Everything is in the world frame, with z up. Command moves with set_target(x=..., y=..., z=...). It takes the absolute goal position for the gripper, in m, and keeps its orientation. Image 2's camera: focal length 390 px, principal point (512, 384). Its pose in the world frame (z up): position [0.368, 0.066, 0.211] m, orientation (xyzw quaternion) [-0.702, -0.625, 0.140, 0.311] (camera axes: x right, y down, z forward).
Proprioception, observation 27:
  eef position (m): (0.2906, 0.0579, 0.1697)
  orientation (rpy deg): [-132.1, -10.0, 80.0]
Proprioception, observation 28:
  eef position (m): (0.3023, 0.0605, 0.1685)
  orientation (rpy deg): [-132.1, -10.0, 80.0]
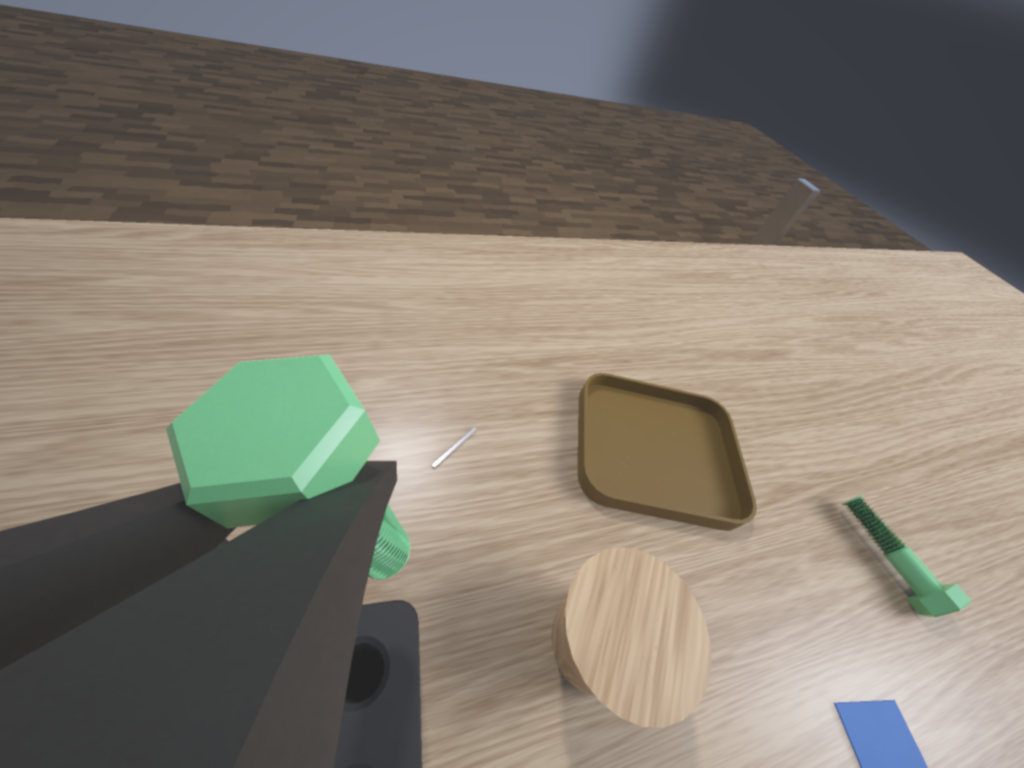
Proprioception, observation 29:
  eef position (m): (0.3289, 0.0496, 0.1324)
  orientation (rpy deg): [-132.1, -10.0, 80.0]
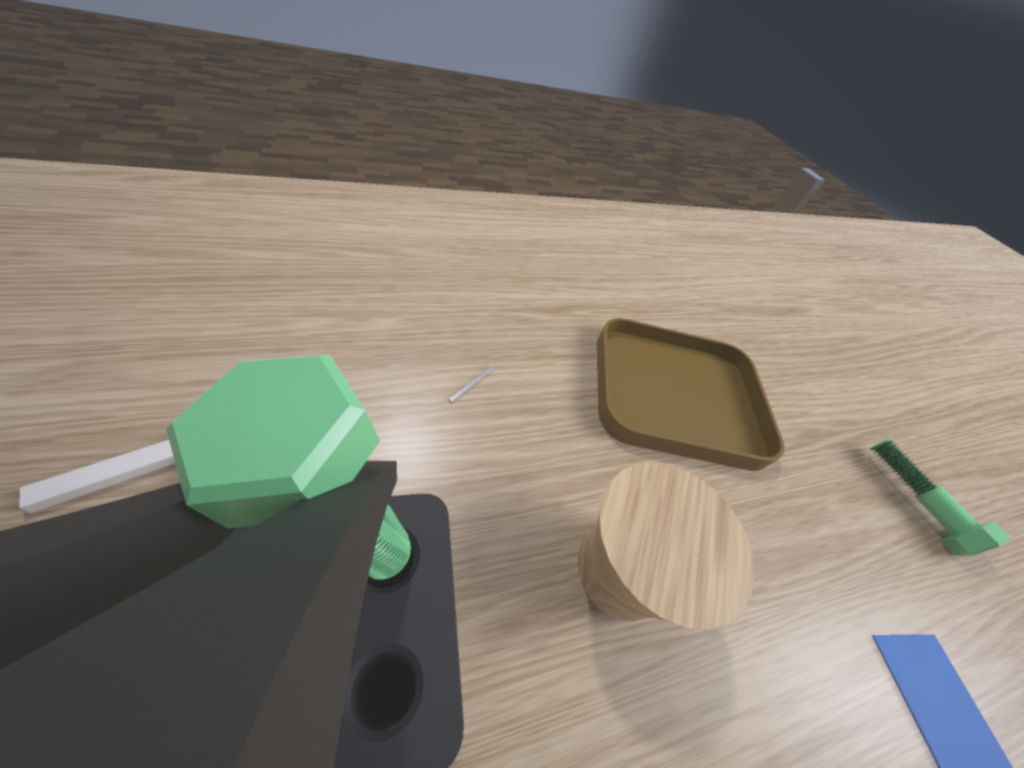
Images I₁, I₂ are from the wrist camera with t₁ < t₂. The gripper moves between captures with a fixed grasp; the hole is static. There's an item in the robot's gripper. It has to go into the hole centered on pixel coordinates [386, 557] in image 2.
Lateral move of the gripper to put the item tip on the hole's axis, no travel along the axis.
set_target(x=0.3285, y=0.0496, z=0.1324)
